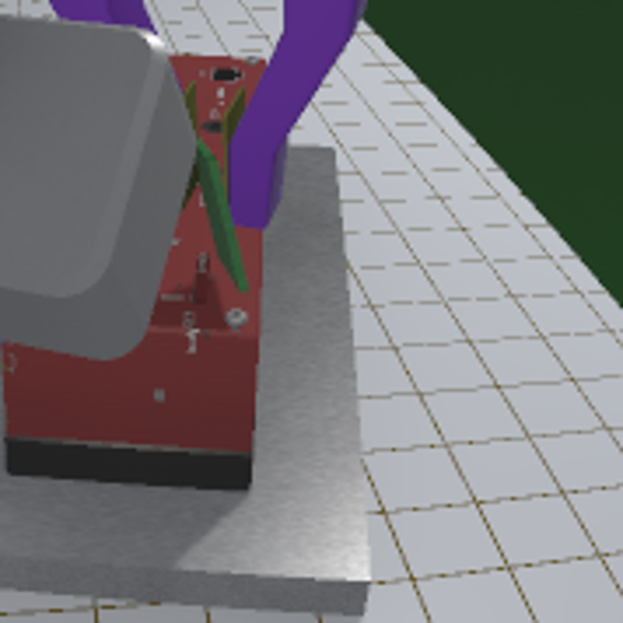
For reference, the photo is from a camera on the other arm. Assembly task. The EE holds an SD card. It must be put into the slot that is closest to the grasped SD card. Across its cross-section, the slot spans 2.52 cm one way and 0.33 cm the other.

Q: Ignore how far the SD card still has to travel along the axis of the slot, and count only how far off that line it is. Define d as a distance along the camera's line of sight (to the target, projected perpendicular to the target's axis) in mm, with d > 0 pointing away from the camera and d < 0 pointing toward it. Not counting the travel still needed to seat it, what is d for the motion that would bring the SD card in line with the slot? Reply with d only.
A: 8.3

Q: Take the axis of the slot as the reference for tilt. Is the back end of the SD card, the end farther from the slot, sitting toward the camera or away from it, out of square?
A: Away from it

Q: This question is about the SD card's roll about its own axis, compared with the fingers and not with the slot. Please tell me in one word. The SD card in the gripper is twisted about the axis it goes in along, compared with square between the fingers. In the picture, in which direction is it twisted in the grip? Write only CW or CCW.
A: CCW

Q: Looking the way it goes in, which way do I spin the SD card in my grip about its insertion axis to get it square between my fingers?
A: Clockwise

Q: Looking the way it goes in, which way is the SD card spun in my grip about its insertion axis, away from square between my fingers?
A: Counterclockwise

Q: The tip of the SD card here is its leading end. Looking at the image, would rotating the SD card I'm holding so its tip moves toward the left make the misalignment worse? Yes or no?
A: No

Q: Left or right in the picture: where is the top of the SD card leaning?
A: Left

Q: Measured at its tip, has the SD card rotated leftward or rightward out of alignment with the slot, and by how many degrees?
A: Rightward, 15°

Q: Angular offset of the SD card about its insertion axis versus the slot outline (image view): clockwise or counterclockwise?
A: counterclockwise

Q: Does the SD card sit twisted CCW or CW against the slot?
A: It sits twisted 16° CCW.

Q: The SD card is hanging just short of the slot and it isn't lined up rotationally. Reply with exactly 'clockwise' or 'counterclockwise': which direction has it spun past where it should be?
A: counterclockwise

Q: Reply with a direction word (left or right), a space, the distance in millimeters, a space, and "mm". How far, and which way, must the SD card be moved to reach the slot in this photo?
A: left 7.5 mm

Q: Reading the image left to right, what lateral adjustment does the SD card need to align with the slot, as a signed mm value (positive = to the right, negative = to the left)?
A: -7.5 mm
